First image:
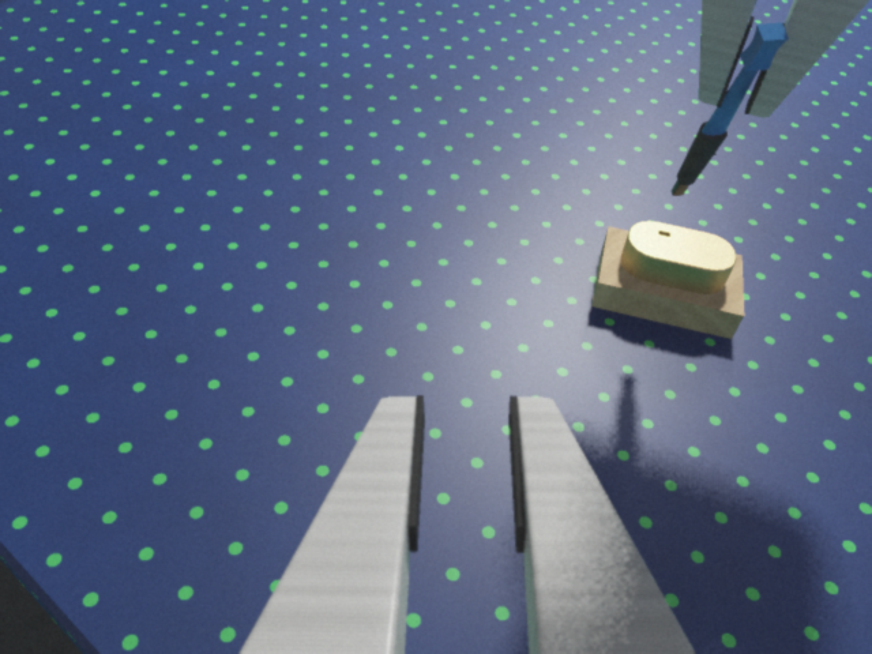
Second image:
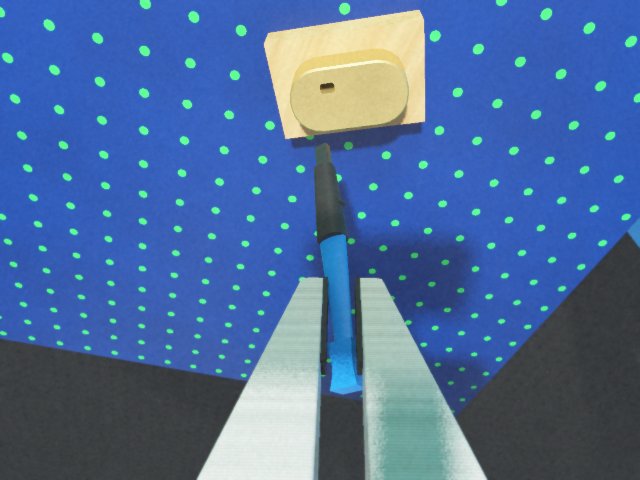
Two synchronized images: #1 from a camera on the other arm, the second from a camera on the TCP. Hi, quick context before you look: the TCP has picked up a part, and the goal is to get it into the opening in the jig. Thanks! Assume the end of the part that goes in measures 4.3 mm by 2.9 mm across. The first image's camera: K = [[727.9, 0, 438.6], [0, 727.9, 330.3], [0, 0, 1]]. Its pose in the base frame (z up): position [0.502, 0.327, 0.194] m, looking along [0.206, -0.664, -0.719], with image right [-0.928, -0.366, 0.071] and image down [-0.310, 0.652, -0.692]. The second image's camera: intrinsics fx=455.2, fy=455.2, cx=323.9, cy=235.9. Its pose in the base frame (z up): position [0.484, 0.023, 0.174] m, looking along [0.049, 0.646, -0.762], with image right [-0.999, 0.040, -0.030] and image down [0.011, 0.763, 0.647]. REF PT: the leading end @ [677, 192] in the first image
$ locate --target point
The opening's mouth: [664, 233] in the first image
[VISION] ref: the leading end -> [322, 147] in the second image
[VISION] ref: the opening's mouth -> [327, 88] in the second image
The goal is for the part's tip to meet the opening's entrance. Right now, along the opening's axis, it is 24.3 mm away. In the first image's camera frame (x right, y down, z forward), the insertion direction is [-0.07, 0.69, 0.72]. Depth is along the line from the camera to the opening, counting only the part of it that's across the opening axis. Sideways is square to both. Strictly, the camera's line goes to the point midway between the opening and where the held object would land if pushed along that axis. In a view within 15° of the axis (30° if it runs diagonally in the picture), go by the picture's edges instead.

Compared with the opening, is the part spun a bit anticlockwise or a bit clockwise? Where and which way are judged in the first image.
anticlockwise
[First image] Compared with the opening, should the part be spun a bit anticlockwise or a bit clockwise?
clockwise
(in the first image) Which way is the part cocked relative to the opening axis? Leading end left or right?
Left
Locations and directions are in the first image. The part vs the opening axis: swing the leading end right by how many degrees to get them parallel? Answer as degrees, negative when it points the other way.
7
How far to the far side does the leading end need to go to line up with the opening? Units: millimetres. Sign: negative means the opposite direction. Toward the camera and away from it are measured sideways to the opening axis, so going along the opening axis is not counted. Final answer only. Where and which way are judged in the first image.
9
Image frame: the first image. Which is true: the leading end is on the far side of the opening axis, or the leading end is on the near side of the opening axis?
Near side
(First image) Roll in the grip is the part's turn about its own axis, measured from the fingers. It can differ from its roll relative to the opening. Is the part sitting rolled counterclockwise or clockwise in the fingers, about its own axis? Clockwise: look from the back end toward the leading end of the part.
Counterclockwise
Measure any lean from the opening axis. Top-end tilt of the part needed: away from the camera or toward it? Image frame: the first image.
The top end needs tilting 19° away from the camera.
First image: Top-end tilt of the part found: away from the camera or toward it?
The top end is tilted 19° toward the camera.
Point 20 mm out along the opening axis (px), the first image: [680, 190]
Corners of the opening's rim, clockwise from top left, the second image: [319, 84], [333, 82], [335, 92], [320, 94]
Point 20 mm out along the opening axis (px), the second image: [325, 114]
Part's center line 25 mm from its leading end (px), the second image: [329, 214]
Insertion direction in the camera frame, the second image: [0.03, -0.65, 0.76]
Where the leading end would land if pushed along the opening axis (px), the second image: [324, 112]
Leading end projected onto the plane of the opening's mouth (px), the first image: [657, 245]
